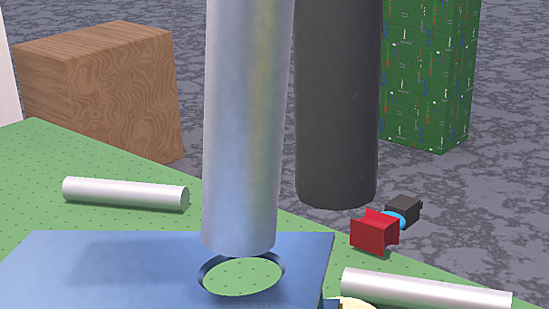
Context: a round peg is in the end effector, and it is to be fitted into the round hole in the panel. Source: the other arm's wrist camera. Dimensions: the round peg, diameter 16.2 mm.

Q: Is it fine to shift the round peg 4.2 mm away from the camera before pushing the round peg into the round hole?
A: Not yet. That move goes the wrong way. Swing the round peg's rear end 10° left, pivoting on its tip. Shift the round peg 4.2 mm towards the camera. Then slide it straight in.
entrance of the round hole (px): [241, 271]
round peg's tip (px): [238, 238]
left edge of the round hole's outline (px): [201, 276]
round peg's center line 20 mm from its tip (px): [242, 152]
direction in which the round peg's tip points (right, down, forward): [-0.08, 0.88, 0.47]
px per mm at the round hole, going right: 4.7
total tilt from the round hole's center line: 10°
